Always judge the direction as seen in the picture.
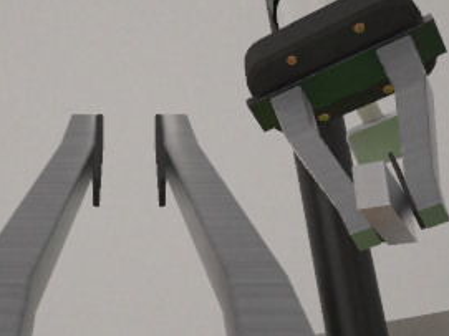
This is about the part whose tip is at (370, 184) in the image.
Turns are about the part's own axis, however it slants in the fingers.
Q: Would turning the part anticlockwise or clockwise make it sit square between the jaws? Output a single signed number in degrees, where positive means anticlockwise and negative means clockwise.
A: 13.0

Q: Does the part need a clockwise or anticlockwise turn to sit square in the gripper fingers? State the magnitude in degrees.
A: anticlockwise, 13.0 degrees
